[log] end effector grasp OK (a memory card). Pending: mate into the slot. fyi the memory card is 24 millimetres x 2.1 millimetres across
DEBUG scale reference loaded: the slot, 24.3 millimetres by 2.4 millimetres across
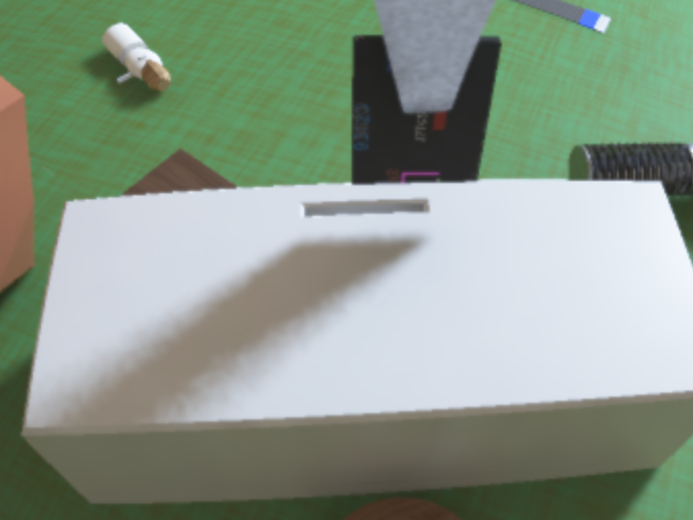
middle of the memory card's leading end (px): (414, 180)
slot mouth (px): (365, 207)
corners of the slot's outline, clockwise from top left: (303, 205), (425, 201), (426, 210), (303, 214)
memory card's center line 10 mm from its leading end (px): (418, 140)
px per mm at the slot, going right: 5.0
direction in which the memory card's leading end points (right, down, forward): [-0.07, 0.56, 0.82]
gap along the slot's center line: 8.1 mm
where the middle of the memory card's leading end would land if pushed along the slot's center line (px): (411, 207)

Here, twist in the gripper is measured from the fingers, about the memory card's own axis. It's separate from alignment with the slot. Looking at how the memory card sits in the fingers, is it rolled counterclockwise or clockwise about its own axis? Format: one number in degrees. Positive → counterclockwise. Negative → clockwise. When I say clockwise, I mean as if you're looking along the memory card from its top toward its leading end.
-0.4

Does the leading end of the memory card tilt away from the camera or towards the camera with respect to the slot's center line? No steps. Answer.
towards

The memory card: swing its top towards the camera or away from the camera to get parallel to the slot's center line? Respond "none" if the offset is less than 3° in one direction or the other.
towards

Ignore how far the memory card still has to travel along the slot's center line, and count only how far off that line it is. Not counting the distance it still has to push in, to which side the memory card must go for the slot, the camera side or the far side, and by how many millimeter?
To the camera side, 0.8 mm.
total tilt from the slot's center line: 4.5°
